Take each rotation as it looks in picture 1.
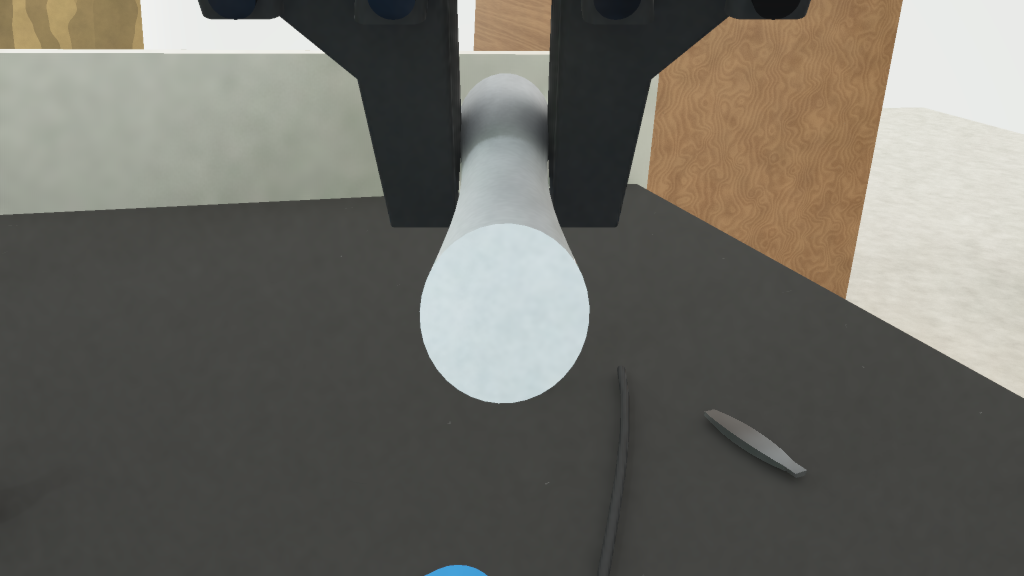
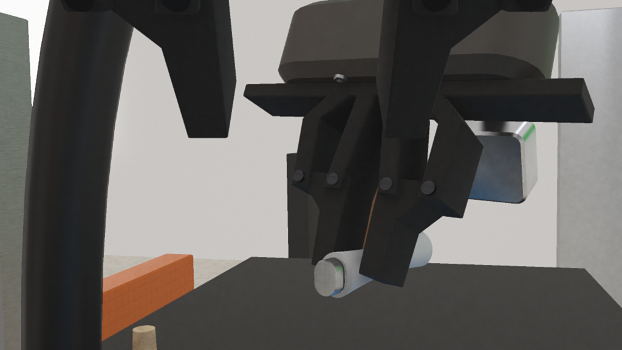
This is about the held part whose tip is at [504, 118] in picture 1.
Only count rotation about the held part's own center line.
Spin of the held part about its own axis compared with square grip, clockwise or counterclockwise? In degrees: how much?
4 degrees clockwise
